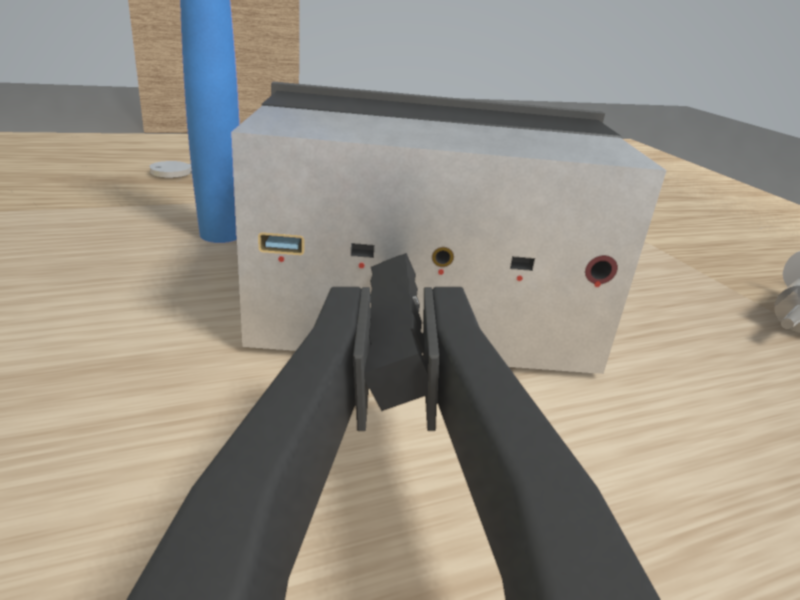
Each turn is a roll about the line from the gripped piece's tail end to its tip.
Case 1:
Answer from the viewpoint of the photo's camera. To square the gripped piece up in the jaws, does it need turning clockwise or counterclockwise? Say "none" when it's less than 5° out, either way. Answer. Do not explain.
clockwise
